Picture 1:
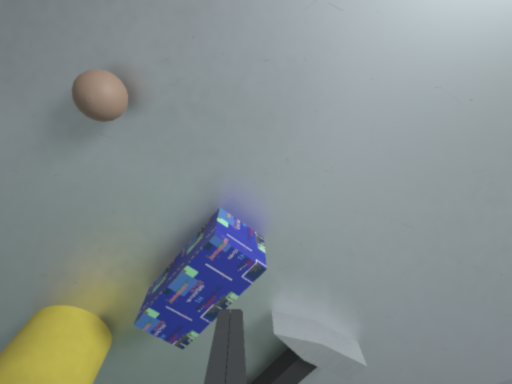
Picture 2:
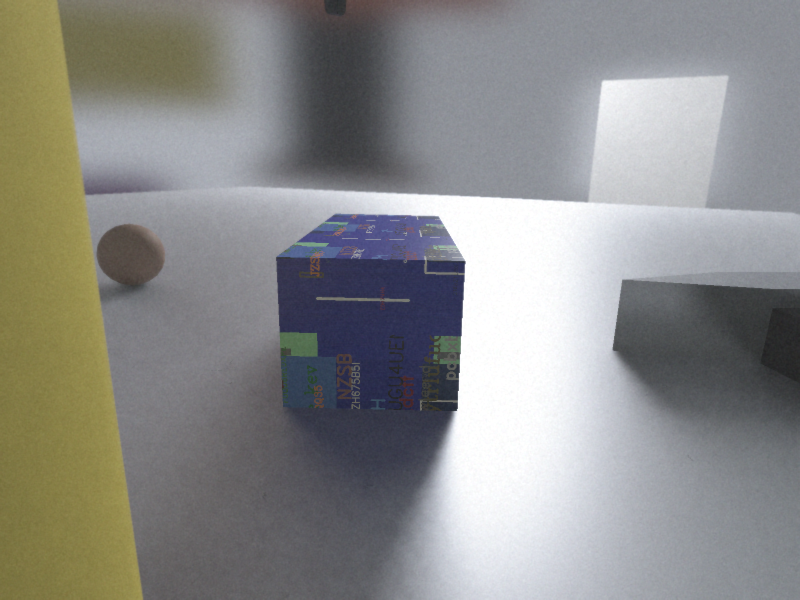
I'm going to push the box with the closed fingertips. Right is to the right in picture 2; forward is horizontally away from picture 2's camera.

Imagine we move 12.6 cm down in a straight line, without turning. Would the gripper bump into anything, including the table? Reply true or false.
false
